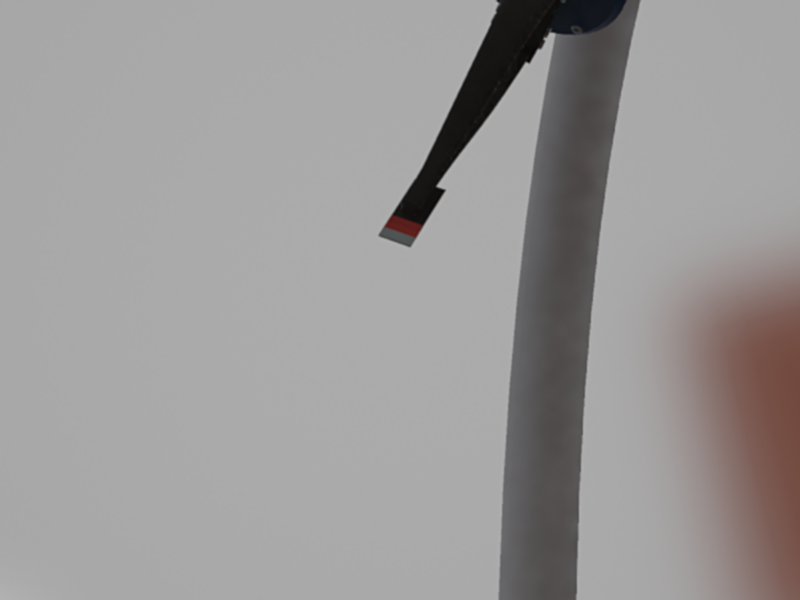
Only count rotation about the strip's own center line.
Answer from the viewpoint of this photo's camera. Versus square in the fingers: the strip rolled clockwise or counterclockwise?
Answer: counterclockwise

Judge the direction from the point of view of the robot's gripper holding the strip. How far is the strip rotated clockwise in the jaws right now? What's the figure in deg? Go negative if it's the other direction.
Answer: 18

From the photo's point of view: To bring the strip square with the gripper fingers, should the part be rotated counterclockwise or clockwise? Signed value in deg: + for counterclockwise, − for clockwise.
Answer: -18

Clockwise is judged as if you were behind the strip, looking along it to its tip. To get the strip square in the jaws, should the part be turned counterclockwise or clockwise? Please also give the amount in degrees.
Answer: counterclockwise, 18 degrees
